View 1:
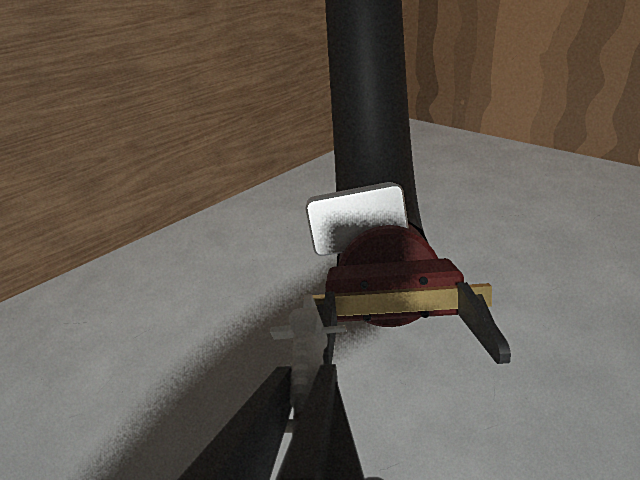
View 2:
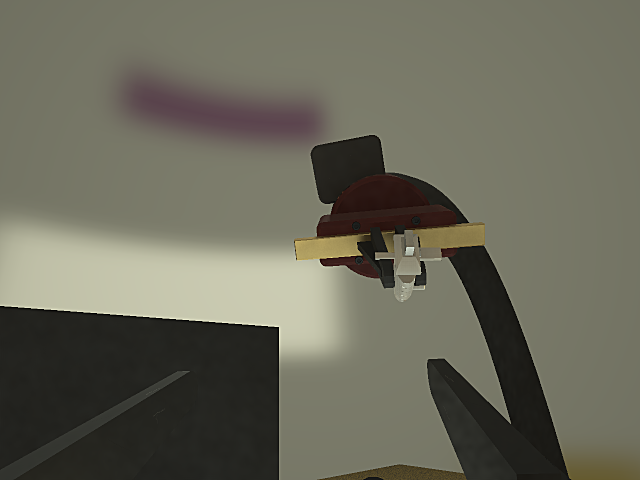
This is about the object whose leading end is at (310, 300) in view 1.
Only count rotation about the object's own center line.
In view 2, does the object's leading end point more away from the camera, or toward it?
toward

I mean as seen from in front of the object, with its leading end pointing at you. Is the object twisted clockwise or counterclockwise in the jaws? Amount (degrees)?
clockwise, 4°

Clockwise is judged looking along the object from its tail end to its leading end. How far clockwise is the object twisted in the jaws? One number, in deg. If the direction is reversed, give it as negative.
-4
